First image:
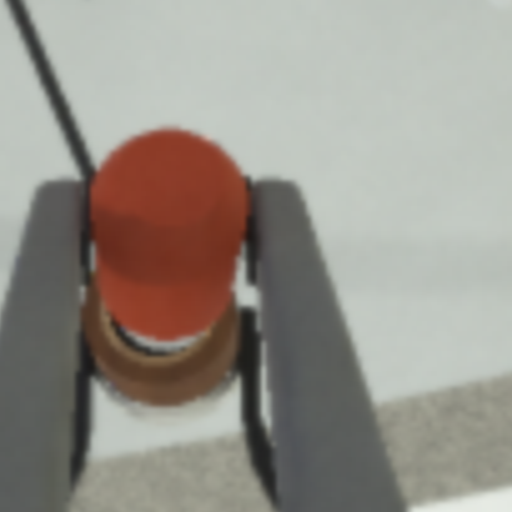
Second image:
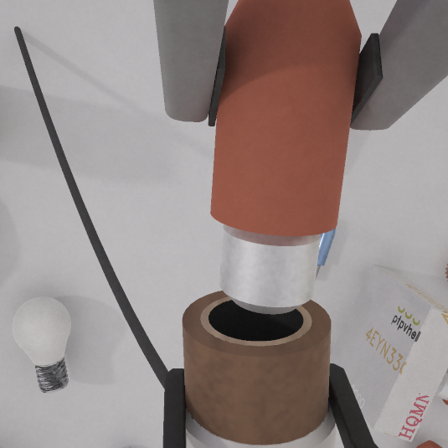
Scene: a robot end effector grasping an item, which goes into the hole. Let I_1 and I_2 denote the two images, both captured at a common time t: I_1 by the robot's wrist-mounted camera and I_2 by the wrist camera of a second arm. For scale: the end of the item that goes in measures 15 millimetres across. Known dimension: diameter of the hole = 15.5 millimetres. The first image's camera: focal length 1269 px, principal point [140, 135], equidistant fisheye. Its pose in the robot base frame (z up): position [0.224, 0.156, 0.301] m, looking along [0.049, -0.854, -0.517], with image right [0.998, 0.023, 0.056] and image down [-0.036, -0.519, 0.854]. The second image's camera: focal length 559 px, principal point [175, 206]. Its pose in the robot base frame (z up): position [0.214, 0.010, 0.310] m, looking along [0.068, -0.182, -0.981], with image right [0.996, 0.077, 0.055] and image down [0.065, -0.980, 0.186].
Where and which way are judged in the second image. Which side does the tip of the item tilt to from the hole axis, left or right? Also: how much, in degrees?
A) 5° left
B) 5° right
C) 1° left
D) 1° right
A
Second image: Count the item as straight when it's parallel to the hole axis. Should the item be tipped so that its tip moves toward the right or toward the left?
Its tip should move toward the right.
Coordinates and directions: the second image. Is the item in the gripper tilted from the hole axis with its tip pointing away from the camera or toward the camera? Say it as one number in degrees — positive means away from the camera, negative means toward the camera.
-1
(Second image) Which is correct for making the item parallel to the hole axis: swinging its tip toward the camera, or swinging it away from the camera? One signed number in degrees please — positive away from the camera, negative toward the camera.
1
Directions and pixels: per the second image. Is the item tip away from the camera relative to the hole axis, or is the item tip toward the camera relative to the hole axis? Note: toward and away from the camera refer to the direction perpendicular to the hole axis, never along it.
toward
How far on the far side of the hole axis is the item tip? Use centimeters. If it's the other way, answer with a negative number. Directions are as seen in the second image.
-0.08
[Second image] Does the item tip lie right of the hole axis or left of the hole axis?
right
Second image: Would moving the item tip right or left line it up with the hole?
left
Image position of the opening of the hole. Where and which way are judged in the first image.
[158, 308]
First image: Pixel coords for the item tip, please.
[165, 306]
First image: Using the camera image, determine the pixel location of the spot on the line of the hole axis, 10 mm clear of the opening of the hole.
[152, 287]
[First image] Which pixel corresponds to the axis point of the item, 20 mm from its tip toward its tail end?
[167, 260]
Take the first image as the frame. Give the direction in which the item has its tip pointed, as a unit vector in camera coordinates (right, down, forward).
[0.01, 0.44, 0.90]
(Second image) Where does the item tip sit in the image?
[264, 299]
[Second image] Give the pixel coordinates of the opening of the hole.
[255, 317]
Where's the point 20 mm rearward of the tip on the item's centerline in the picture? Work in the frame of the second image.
[276, 178]
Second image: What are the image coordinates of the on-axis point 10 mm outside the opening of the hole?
[255, 260]
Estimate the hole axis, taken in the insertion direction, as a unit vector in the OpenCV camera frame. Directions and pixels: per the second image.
[0.04, 0.96, 0.28]
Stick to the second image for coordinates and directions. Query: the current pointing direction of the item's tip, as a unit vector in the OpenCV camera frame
[-0.05, 0.96, 0.27]
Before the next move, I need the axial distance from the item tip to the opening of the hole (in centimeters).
0.37
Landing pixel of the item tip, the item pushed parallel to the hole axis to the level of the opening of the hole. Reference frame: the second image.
[264, 320]
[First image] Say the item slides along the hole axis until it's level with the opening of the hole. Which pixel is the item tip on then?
[167, 314]
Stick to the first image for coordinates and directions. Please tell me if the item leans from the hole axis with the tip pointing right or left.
left
